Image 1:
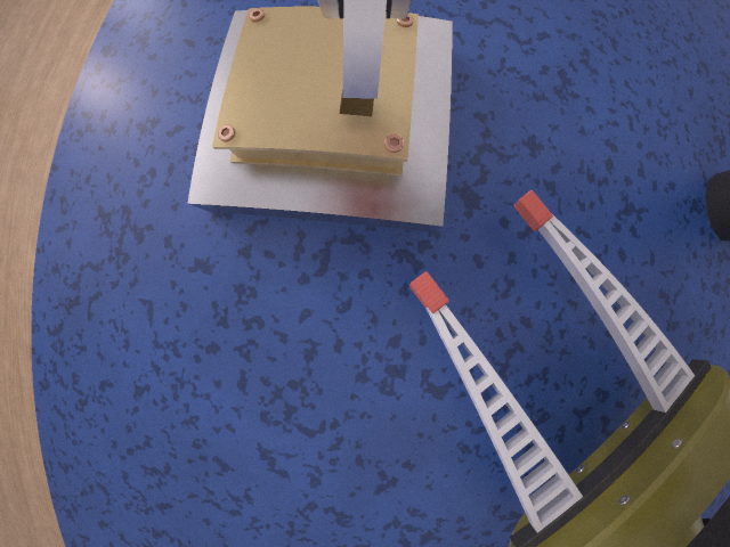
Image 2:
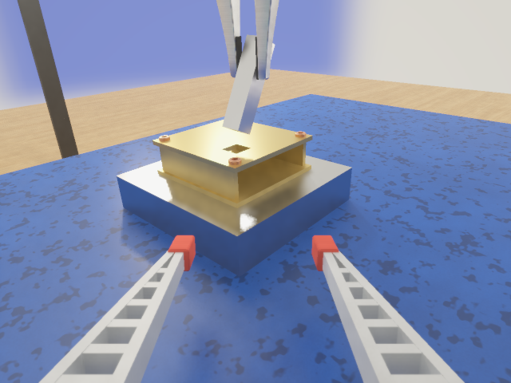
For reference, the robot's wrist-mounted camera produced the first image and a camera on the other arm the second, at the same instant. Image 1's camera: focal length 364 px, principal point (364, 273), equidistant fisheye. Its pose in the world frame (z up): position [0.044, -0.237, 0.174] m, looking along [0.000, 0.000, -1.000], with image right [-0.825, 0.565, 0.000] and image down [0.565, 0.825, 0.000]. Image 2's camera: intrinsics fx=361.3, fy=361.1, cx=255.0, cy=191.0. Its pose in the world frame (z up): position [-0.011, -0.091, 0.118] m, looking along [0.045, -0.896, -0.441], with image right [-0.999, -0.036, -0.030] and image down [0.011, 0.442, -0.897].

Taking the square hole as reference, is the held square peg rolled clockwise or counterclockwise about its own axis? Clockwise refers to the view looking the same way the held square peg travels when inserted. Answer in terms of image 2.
counterclockwise
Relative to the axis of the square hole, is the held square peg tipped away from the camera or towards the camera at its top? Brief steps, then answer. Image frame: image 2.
If it were straight, the held square peg would be seen about 74° from end-on
It's seen about 92° from end-on
Its top leans 92 - 74 = 18° away from the camera, so its bottom points towards the camera
Answer: away
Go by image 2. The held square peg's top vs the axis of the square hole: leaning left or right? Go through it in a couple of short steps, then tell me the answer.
Bottom at (236, 130)
30 mm back along its center line: (250, 78)
If it were straight, that would be at (233, 75)
The difference has a component of 17.6 px right
At about 1.83 px/mm, that's 17.6 / 1.83 = 9.6 mm
Its top leans asin(9.6 / 30) = 19° that way, so its bottom points left
Answer: right
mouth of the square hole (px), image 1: (357, 100)
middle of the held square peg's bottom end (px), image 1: (359, 88)
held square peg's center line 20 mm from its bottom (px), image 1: (362, 39)
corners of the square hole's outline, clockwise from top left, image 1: (343, 86), (375, 88), (372, 116), (338, 113)
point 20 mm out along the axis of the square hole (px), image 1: (356, 74)
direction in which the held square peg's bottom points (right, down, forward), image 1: [-0.05, 0.44, 0.90]
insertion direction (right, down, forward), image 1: [0.00, 0.00, 1.00]
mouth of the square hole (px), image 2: (236, 148)
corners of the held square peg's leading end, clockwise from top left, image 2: (222, 126), (238, 130), (249, 134), (234, 130)
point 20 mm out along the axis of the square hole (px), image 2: (234, 114)
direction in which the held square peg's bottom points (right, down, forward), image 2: [-0.27, 0.96, 0.11]
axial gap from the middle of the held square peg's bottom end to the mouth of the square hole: 11.3 mm
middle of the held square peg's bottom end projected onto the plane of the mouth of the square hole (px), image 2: (237, 149)
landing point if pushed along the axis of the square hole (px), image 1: (360, 102)
